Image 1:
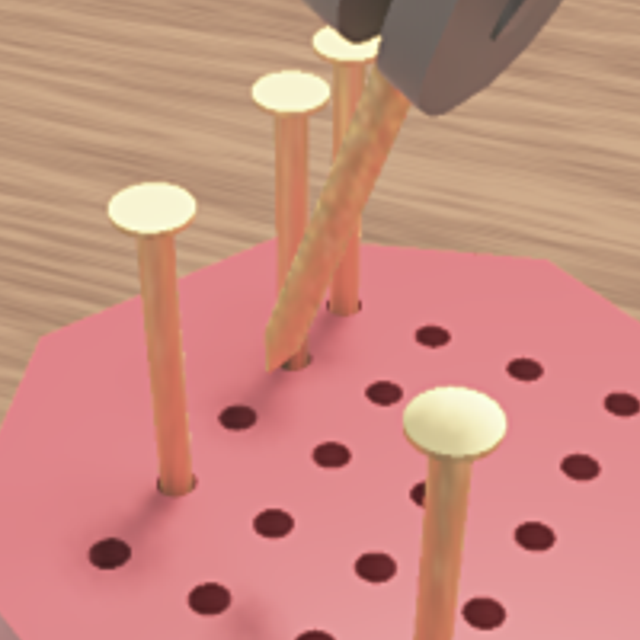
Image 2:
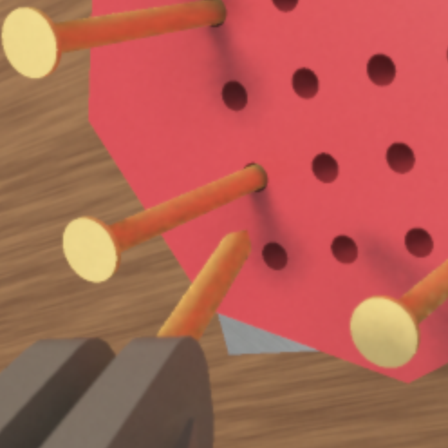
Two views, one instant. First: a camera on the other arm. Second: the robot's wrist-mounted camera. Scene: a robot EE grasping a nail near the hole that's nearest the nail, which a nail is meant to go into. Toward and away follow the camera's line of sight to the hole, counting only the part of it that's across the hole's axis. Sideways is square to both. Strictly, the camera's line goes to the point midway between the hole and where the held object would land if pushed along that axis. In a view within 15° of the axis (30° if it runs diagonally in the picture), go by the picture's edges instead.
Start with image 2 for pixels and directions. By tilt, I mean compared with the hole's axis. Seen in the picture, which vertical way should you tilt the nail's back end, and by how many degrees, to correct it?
Up, 11°

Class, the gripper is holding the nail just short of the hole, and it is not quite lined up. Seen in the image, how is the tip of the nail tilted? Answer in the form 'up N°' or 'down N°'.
up 11°

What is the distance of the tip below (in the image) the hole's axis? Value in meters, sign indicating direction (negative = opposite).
0.0036

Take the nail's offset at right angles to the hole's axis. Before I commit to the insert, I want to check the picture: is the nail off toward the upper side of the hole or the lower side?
It's off toward the lower side in the picture.

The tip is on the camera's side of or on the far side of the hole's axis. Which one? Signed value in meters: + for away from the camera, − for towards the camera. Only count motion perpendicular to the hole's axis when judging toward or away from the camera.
-0.0010

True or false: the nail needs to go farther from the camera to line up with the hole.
True

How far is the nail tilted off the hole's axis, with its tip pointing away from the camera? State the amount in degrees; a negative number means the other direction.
19

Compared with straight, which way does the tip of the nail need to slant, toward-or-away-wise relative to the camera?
Toward the camera
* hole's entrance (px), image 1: (273, 523)
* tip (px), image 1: (269, 370)
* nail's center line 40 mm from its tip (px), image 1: (373, 130)
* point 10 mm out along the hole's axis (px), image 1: (272, 468)
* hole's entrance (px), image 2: (325, 168)
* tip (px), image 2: (246, 231)
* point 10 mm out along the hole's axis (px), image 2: (295, 182)
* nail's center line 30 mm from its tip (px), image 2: (195, 311)
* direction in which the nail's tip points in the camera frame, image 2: [0.01, -0.31, 0.95]
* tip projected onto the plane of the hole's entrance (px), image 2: (338, 184)
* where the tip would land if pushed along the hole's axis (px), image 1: (273, 544)

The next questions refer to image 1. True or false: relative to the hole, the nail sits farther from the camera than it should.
False

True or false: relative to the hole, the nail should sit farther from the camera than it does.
True
